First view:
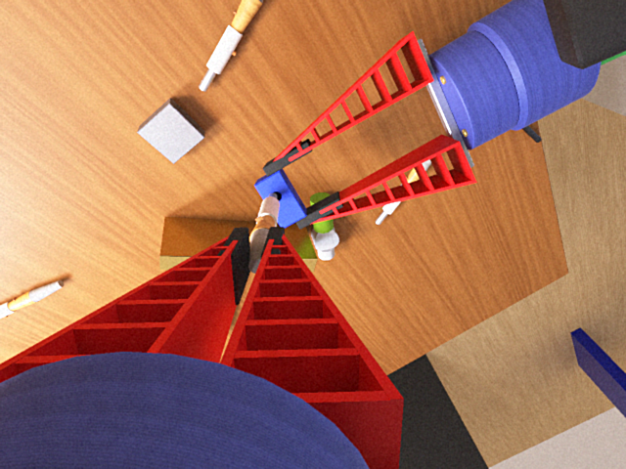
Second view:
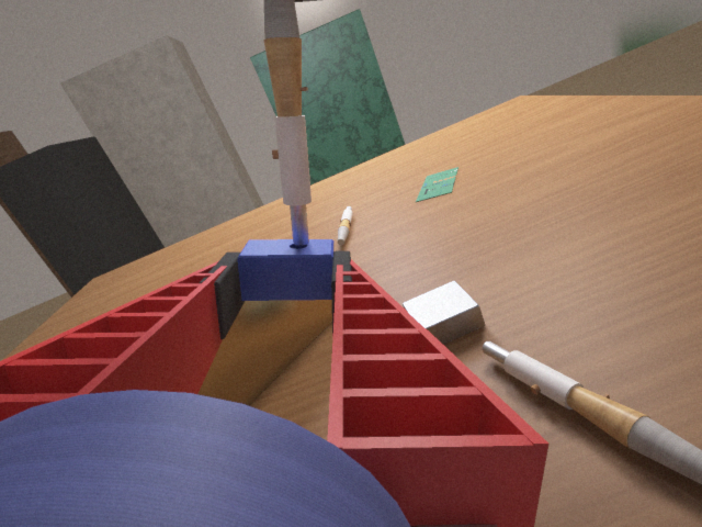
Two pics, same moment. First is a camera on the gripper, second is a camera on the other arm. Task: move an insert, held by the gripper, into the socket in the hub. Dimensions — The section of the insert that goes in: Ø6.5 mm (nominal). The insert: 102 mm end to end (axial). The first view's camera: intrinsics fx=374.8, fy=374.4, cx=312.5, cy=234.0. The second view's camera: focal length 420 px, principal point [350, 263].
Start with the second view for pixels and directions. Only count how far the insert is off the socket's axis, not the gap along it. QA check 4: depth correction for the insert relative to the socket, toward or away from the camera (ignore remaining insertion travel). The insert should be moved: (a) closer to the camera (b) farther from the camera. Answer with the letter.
a
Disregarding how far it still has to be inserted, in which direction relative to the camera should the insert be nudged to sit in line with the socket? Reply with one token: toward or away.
toward
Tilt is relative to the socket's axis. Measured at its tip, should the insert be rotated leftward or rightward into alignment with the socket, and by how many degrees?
Leftward, 2°
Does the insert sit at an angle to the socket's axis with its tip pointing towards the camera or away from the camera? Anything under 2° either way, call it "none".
none
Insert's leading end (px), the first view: [272, 197]
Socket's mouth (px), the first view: [276, 196]
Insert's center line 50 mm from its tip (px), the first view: [266, 223]
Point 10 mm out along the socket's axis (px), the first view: [275, 200]
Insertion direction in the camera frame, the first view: [-0.03, -0.34, 0.94]
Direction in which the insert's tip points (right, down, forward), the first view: [-0.04, -0.37, 0.93]
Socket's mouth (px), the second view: [298, 245]
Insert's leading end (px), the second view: [301, 243]
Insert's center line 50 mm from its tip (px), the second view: [289, 111]
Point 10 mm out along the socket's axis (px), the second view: [297, 221]
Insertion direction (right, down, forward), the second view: [0.00, 0.93, 0.38]
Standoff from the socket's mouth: 0.3 mm
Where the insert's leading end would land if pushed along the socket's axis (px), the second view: [301, 243]
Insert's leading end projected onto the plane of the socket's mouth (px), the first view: [272, 197]
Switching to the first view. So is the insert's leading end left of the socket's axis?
Yes
